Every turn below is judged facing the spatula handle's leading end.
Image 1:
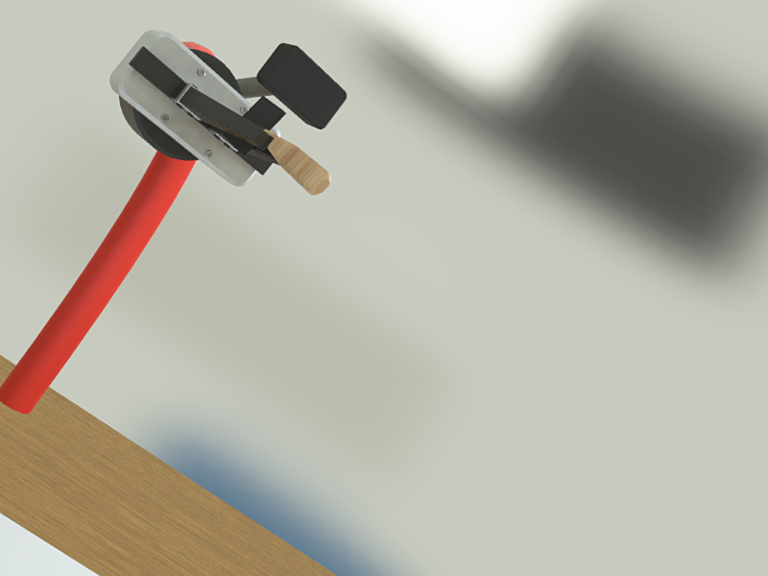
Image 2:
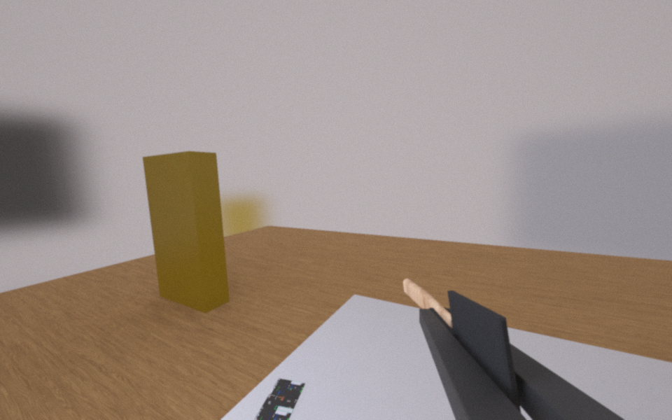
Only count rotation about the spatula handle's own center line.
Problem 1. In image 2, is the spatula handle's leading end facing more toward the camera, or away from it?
Away
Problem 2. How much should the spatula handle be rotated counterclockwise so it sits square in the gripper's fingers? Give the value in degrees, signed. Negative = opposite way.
4
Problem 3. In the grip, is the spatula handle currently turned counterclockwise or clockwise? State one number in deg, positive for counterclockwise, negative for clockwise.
-4
